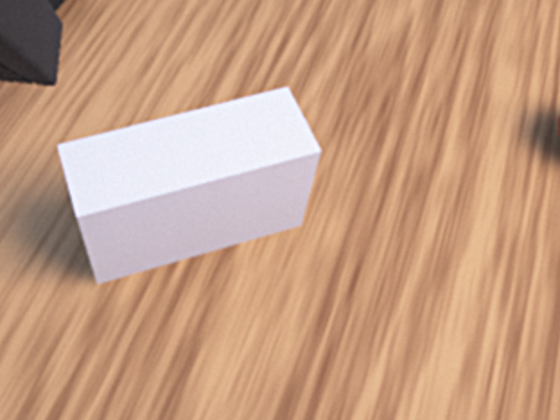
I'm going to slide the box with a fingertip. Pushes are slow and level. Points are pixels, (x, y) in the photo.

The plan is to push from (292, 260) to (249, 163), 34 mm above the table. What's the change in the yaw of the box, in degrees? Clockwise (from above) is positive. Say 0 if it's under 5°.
-27
